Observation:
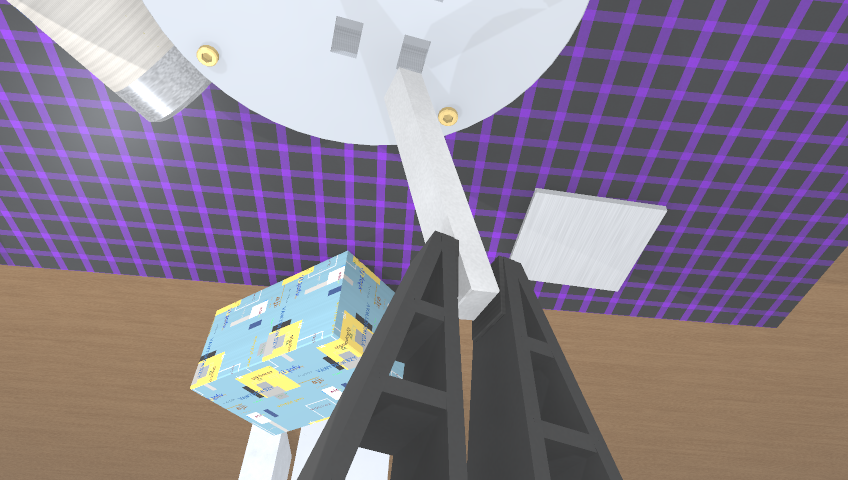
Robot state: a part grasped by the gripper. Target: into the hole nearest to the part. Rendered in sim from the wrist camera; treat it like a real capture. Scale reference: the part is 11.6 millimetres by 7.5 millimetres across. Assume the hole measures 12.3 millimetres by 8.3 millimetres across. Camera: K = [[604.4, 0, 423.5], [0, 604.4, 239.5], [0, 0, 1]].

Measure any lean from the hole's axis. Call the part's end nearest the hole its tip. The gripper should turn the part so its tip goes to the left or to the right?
So the tip goes to the right.
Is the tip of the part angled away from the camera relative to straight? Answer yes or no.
no
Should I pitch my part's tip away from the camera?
Yes.
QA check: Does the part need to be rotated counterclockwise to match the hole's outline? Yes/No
Yes
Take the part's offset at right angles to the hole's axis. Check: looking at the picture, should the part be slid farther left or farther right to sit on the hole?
Farther right
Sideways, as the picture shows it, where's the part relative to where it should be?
Too far left
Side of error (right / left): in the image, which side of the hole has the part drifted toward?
Left
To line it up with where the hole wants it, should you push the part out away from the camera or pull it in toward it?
Pull in
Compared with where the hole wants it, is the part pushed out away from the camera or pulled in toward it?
Pushed out
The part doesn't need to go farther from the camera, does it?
No, it doesn't.
